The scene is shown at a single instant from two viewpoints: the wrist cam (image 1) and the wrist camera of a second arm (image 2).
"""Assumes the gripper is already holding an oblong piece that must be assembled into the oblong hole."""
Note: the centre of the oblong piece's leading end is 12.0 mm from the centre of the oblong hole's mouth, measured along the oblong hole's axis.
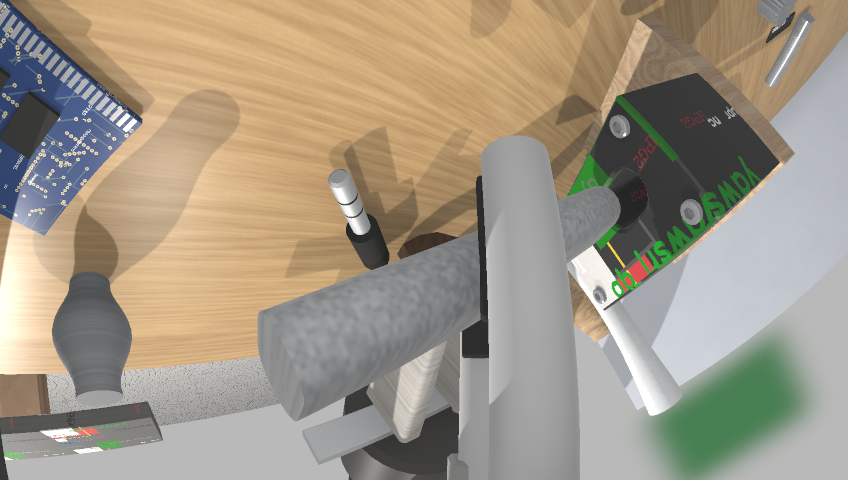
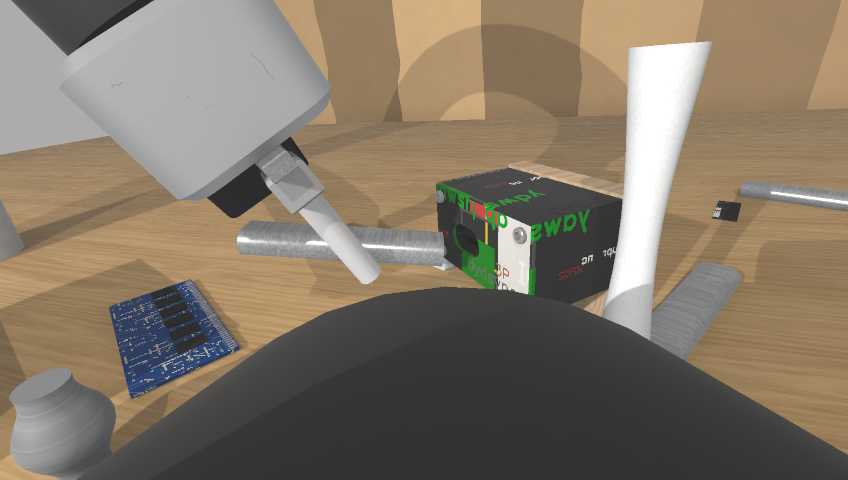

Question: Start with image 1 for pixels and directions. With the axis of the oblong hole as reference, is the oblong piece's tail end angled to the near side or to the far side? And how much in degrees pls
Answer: 28° to the near side
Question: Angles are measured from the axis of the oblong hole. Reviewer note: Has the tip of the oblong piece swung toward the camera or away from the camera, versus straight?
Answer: The tip has swung 28° away from the camera.
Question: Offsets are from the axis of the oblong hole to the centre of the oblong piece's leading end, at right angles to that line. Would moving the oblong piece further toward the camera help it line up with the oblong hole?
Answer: Yes
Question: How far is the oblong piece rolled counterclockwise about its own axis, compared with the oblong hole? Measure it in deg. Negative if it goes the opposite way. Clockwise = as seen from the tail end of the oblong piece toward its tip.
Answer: 0
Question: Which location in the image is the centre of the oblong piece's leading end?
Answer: x=590, y=218
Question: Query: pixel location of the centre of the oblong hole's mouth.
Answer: x=621, y=201
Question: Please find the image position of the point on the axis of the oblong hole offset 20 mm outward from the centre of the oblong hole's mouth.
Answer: x=571, y=229
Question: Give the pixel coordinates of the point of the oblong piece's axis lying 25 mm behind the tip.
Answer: x=545, y=242
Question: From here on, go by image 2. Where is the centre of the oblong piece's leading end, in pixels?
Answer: x=442, y=248
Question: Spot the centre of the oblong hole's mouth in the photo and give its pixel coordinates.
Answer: x=463, y=240
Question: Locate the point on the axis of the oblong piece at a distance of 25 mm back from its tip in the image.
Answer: x=385, y=245
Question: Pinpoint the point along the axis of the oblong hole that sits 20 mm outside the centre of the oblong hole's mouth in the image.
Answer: x=424, y=251
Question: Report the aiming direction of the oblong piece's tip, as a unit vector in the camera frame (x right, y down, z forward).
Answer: [1.00, 0.06, 0.02]
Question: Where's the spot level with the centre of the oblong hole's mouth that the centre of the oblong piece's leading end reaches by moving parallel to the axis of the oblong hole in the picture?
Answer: x=465, y=242
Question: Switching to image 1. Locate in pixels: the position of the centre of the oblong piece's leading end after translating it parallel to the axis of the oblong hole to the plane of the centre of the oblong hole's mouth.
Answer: x=619, y=202
